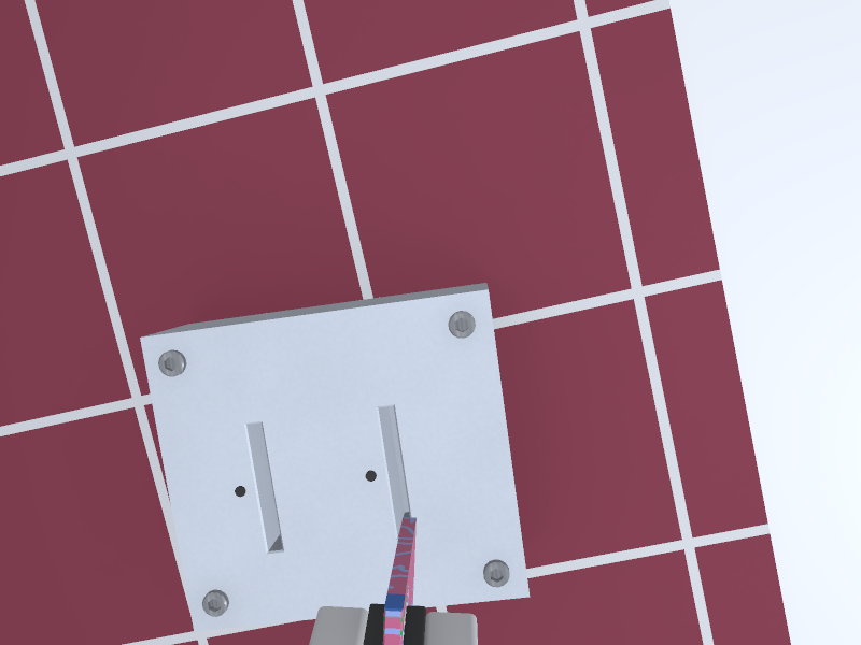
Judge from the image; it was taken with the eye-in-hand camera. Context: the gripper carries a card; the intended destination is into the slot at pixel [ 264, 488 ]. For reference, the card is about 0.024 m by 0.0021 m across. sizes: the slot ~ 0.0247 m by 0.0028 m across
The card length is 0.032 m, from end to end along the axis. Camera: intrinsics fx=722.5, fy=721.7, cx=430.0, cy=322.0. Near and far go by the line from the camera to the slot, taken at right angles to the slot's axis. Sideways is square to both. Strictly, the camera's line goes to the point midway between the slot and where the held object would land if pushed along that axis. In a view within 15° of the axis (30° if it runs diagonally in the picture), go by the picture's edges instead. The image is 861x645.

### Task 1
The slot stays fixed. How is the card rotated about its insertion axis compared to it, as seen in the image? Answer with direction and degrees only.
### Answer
clockwise 10.2 degrees

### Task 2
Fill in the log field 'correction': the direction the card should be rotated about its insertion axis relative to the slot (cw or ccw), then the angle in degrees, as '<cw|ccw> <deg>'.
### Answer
ccw 10.2

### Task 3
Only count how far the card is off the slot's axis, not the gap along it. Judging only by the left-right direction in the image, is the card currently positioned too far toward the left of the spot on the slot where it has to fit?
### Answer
No

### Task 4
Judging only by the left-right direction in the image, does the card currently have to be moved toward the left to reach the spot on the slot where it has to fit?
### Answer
Yes

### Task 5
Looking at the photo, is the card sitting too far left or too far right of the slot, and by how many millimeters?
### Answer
Too far right, 29.5 mm

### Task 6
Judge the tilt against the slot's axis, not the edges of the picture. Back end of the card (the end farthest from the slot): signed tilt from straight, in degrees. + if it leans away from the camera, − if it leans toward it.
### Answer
-4.2°

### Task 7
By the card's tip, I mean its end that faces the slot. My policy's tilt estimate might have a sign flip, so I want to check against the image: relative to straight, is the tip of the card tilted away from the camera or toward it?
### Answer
The tip is tilted away from the camera.
